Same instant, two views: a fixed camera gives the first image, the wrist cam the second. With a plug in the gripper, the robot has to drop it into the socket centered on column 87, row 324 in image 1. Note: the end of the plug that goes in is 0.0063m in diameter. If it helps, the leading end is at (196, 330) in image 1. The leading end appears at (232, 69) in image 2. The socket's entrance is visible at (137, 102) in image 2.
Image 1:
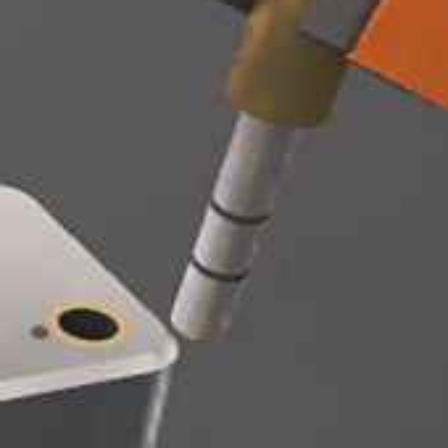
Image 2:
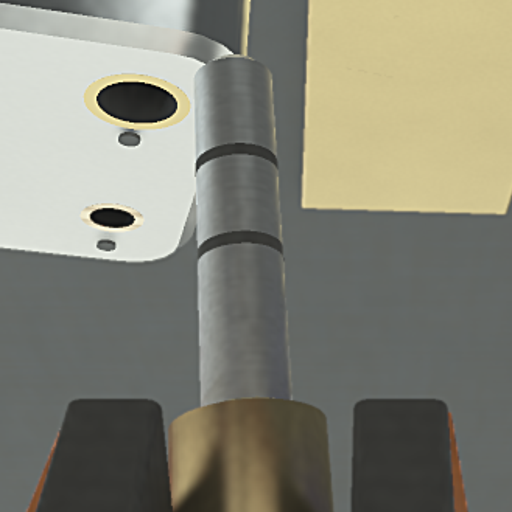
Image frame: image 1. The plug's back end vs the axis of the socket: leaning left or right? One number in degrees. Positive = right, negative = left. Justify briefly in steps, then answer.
Leading end at (196, 330)
30 mm back along its center line: (277, 100)
If it were straight, that would be at (252, 89)
The difference has a component of 26.9 px right
At about 9.86 px/mm, that's 26.9 / 9.86 = 2.7 mm
Its back end leans asin(2.7 / 30) = 5° that way, so its leading end points left
Final answer: 5
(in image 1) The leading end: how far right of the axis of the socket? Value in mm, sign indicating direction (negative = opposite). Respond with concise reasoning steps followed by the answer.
Leading end at (196, 330), socket at (87, 324)
Gap along the axis ≈ 1.6 mm
Pushed straight in, it lands at (193, 342)
Its miss has a component of 106.9 px right
Scale that way ≈ 8.9 px/mm
Offset = 106.9 / 8.9 = 12.0 mm
Final answer: 12.0
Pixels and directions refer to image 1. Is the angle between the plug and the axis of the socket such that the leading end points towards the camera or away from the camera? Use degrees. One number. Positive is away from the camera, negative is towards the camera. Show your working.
If it were straight, the plug would be seen about 59° from end-on
It's seen about 57° from end-on
Its back end leans 59 - 57 = 2° towards the camera, so its leading end points away from the camera
Final answer: 2
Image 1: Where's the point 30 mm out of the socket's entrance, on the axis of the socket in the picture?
(134, 87)
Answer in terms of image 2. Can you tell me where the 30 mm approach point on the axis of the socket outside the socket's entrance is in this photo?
(95, 442)
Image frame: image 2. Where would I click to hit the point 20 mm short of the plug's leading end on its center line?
(242, 293)
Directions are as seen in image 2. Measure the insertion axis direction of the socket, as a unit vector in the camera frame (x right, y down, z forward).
[0.00, -0.83, 0.55]
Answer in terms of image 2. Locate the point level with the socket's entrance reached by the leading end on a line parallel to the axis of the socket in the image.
(233, 53)
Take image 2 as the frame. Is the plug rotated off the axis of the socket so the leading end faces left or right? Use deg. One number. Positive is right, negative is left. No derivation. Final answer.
-5
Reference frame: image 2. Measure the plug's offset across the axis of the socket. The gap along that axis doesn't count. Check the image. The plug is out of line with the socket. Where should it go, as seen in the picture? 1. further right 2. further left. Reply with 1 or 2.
2
